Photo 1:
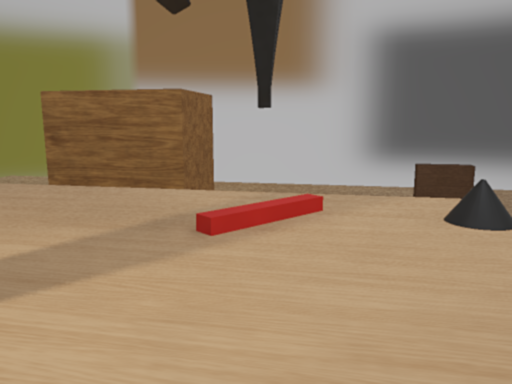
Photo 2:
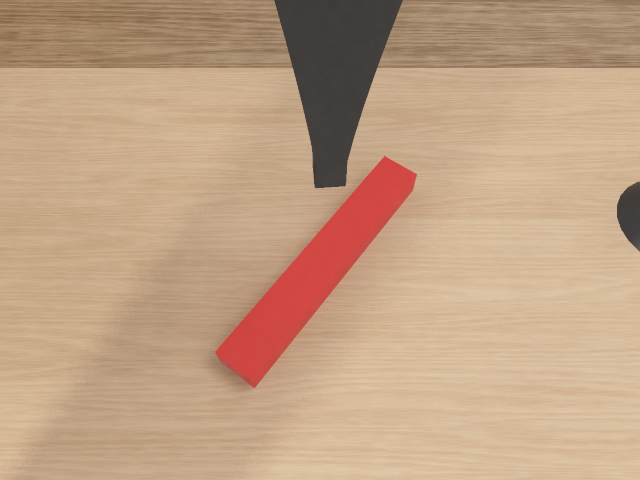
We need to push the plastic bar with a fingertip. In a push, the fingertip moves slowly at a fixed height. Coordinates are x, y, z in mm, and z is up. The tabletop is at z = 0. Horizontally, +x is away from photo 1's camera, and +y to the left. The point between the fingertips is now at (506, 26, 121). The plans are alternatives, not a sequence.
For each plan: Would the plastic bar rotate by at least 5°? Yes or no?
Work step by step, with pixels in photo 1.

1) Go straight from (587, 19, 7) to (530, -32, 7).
Center of mass: (266, 212)
Path: (268, 202) to (315, 212)
Looking along the push, its line passes 46 mm left of the center of mass.
Pushing on the left turns it clockwise.
Answer: Yes

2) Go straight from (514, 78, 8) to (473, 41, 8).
Center of mass: (266, 212)
Path: (215, 214) to (249, 223)
Looking along the push, its line passes 47 mm right of the center of mass.
Pushing on the right turns it counterclockwise.
Answer: Yes
